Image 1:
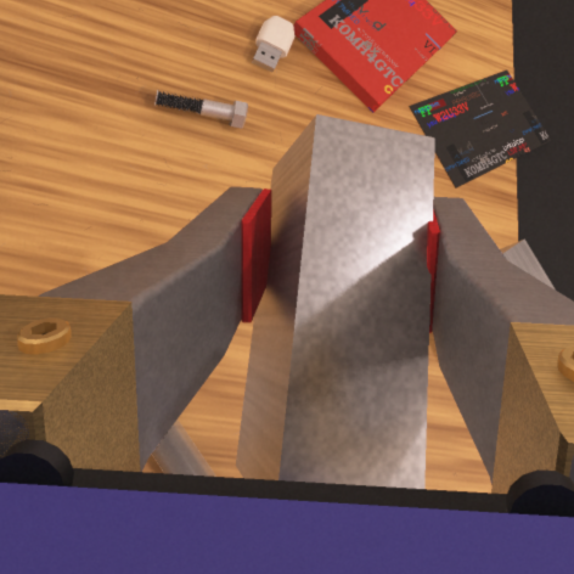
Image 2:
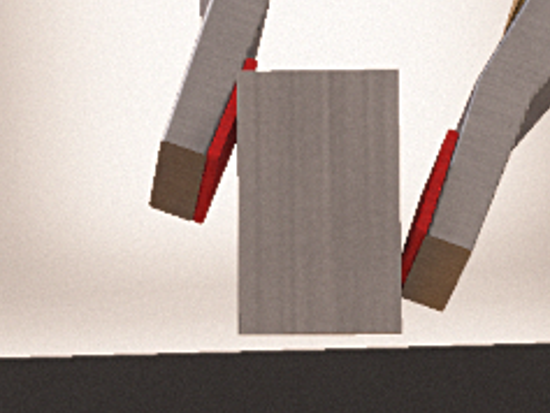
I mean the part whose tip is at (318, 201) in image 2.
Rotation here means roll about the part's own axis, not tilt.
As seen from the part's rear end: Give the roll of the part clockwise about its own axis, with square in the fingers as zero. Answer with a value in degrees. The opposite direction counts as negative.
20

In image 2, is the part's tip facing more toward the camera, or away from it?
toward

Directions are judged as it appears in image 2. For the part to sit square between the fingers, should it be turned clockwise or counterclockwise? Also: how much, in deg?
20° clockwise

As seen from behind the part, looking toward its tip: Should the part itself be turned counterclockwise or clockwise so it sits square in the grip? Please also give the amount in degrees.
20° counterclockwise
